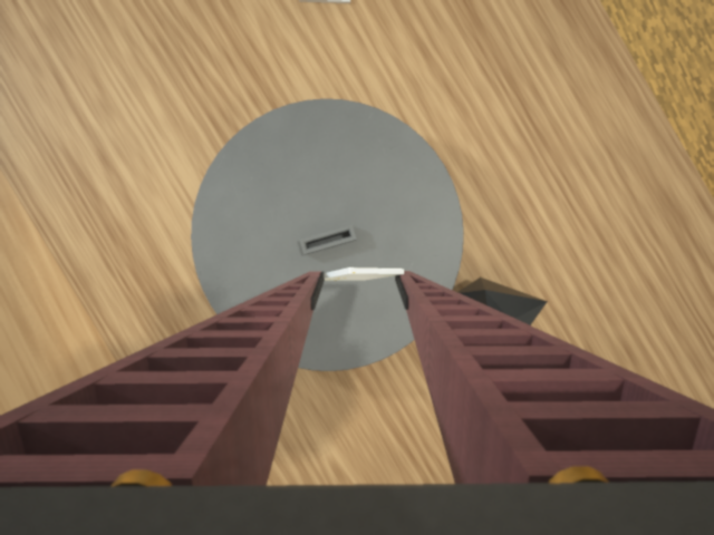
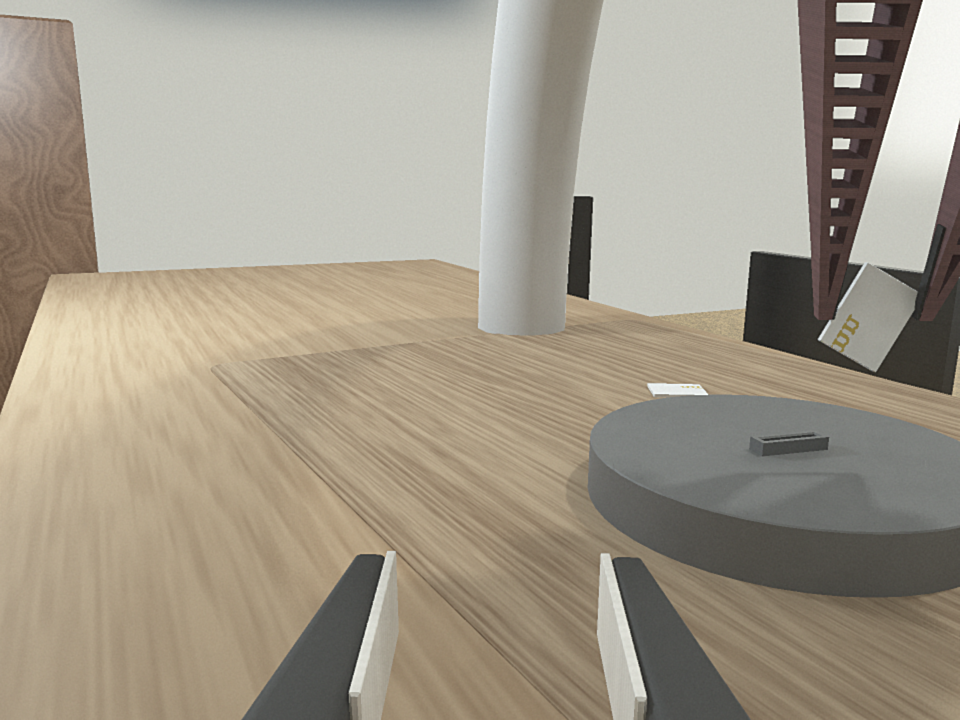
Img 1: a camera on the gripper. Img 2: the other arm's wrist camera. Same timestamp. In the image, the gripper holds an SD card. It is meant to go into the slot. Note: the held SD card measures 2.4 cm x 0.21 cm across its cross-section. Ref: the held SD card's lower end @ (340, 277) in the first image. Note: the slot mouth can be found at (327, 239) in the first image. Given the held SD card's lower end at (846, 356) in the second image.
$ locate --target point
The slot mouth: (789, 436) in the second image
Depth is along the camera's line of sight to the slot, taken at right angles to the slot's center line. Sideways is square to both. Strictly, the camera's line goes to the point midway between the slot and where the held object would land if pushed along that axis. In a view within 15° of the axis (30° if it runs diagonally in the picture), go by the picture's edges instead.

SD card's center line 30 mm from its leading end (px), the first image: (375, 271)
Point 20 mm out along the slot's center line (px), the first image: (324, 236)
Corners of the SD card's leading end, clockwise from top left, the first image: (315, 275), (364, 275), (364, 280), (316, 280)
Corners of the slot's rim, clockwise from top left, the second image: (759, 437), (813, 432), (819, 435), (765, 440)
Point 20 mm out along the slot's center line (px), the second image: (795, 388)
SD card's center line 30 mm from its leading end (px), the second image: (891, 283)
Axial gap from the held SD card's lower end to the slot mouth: 37.7 mm
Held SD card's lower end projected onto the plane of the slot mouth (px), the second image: (834, 454)
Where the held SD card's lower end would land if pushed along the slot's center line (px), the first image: (344, 275)
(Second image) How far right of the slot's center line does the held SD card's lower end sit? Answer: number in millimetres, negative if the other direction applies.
16.5
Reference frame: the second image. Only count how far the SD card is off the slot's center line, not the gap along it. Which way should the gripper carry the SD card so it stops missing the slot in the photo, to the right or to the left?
It should carry it to the left.
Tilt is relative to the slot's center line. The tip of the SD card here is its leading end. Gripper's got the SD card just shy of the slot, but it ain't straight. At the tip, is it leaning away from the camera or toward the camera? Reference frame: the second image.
Toward
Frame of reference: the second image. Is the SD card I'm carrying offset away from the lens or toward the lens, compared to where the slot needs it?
It's offset toward the lens.
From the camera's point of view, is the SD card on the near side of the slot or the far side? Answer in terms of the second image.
The near side.
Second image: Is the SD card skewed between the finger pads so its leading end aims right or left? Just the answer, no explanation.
Left
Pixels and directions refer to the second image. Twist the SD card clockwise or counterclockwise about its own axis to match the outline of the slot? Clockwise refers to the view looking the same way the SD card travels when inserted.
Counterclockwise
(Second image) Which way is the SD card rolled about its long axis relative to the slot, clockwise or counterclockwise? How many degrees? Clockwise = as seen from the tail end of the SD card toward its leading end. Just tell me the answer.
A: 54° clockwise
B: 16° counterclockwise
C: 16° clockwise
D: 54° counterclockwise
C
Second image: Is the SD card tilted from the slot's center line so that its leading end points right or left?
Left
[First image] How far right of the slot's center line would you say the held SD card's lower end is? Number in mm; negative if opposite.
9.1
